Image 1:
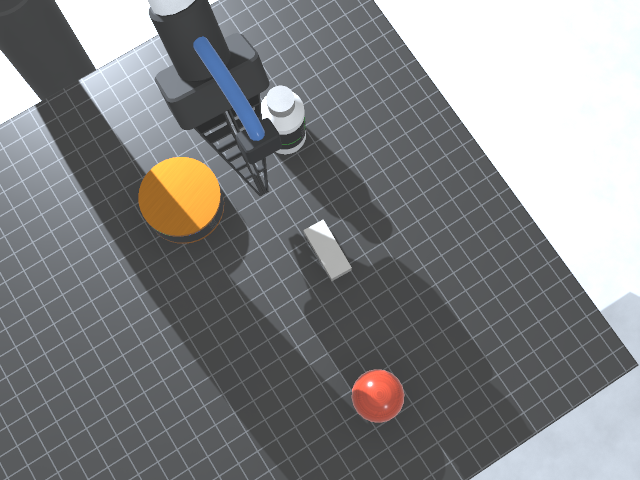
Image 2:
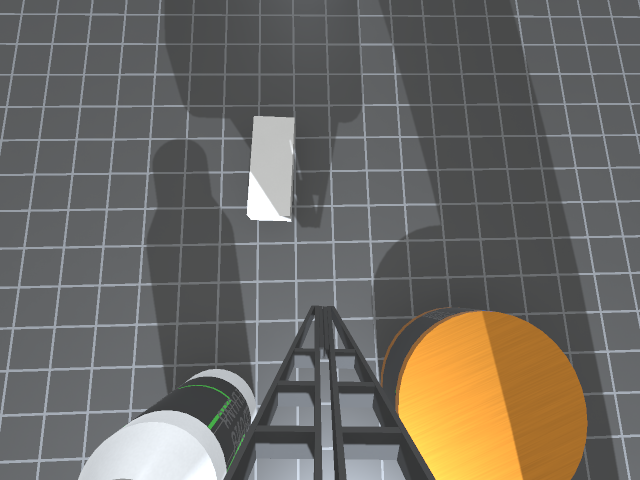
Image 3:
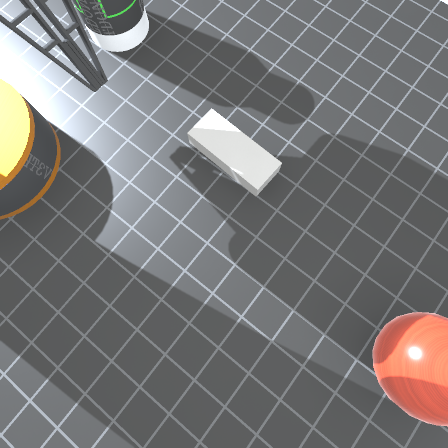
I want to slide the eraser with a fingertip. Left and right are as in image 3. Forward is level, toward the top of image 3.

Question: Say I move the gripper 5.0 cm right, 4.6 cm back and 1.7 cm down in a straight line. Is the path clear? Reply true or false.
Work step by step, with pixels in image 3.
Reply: Path of the gripper's tip: (100, 85) to (185, 168)
Height above the table: 3.6 cm to 1.9 cm
Nothing is in the way.
Answer: true
